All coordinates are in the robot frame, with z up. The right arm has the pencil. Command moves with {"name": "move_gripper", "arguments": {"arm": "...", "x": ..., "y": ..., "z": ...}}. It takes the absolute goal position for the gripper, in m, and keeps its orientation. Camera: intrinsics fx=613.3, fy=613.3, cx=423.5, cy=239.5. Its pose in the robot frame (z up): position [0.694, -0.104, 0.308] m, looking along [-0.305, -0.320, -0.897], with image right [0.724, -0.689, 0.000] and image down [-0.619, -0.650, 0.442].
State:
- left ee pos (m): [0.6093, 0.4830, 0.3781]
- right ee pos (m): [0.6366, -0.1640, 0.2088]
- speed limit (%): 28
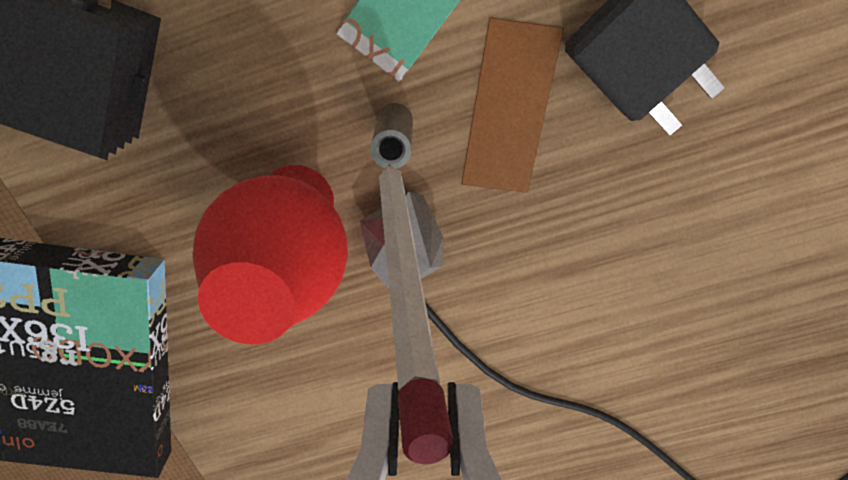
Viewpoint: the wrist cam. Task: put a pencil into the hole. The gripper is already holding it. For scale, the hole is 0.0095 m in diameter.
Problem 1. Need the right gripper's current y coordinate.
-0.1640
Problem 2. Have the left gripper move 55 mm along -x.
{"name": "move_gripper", "arguments": {"arm": "left", "x": 0.5543, "y": 0.4830, "z": 0.3781}}
